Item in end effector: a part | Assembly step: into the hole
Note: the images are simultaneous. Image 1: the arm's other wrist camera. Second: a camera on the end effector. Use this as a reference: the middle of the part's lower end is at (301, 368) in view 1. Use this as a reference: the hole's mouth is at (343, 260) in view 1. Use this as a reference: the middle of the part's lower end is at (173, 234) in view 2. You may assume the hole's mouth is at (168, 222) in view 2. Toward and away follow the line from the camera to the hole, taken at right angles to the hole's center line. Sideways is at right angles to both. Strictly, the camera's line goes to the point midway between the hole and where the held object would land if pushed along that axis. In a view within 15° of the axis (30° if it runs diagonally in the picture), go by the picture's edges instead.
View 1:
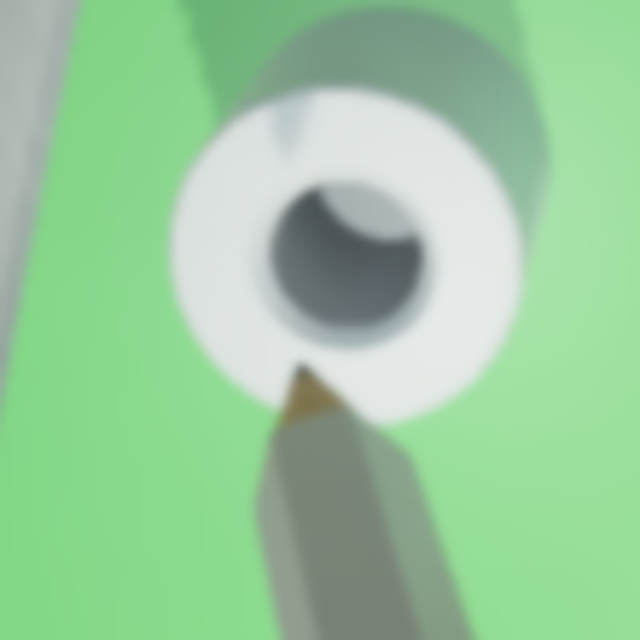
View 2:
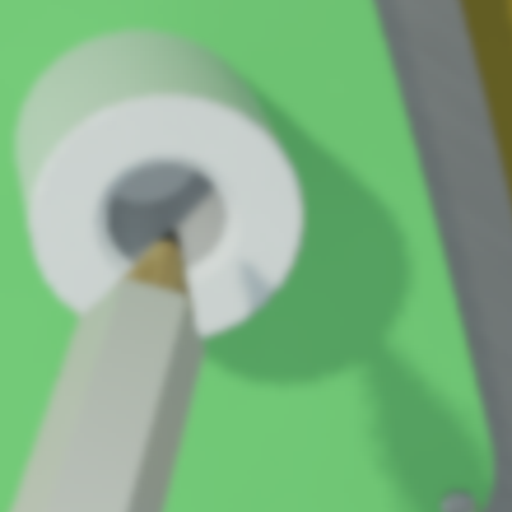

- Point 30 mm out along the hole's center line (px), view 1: (266, 417)
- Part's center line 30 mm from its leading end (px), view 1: (354, 562)
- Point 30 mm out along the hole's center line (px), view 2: (209, 342)
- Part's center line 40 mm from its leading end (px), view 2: (102, 466)
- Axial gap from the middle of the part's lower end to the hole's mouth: 1.26 cm
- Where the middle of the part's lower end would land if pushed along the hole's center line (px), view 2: (157, 189)
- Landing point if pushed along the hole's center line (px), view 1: (331, 305)
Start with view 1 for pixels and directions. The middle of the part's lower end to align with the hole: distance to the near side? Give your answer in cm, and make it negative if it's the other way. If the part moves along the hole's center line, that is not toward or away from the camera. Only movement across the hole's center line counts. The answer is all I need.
0.36
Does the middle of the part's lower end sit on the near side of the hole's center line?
No
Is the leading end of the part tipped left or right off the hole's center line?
Left
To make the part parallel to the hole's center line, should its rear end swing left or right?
Left
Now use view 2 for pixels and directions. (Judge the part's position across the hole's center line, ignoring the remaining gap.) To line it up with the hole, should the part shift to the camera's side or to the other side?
the other side
